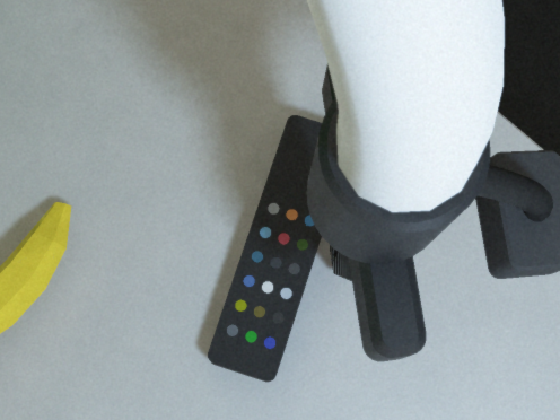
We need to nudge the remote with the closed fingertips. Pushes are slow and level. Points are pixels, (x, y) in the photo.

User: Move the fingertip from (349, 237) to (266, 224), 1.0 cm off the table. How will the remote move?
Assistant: It slides, and turns counterclockwise by about 25° (seen from above).
